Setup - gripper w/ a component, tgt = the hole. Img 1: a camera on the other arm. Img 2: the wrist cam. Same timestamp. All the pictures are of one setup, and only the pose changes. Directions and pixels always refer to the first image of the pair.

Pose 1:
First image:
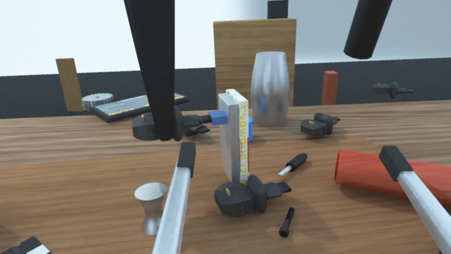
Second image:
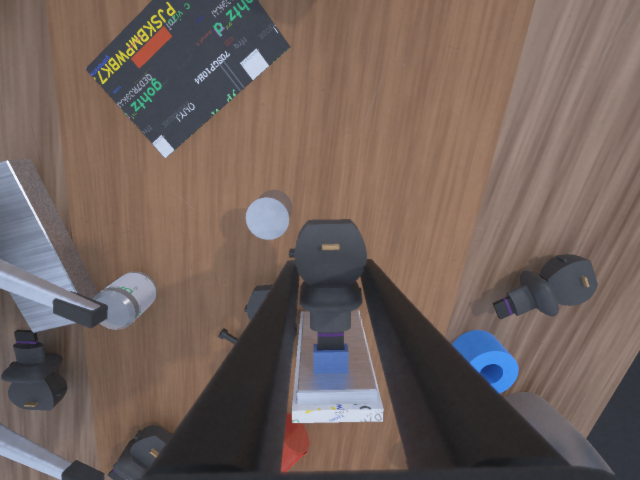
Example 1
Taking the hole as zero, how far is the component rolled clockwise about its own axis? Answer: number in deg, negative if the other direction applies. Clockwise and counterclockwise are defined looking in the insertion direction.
0.0

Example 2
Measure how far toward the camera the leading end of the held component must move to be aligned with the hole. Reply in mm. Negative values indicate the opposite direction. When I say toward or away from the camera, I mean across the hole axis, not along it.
0

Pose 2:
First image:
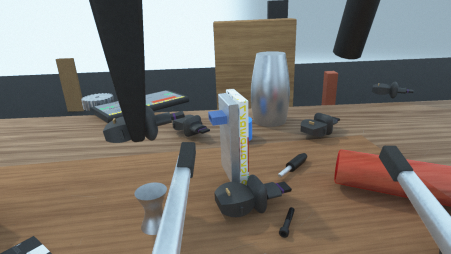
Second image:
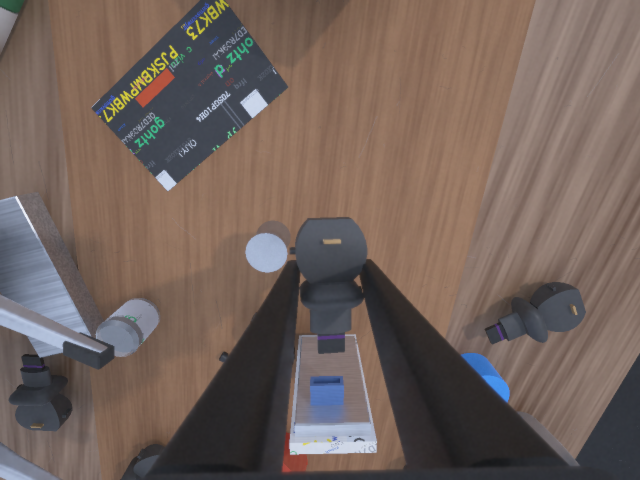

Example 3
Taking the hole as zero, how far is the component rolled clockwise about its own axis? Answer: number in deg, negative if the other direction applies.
-5.3

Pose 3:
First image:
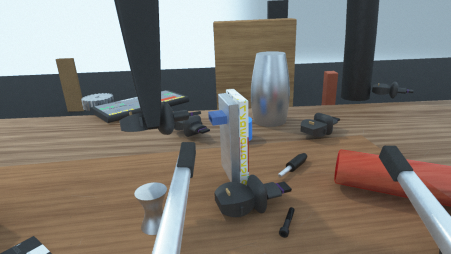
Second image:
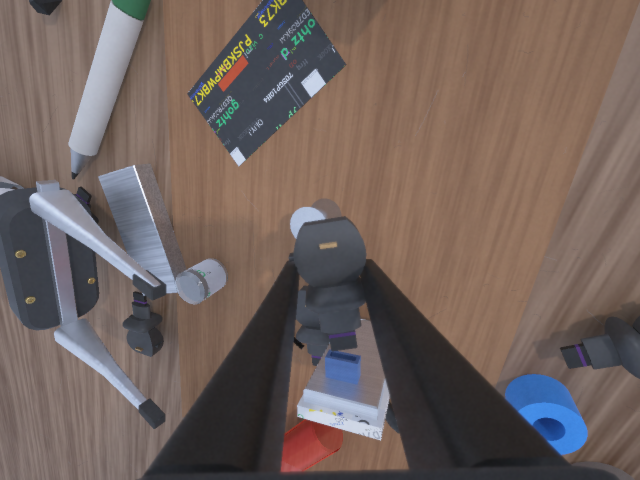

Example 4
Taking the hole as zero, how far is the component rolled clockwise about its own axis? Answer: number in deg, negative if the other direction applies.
-20.1

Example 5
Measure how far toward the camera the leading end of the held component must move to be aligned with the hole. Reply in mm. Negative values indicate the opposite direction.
0

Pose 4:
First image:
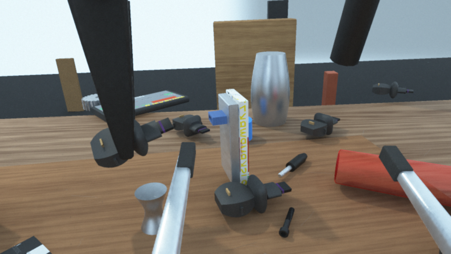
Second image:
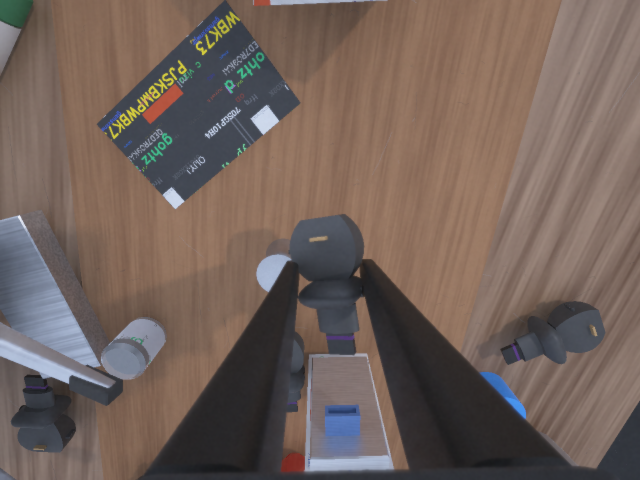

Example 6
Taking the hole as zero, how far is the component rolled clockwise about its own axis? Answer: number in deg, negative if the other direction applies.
22.7

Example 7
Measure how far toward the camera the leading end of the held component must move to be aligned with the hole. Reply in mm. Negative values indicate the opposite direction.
0
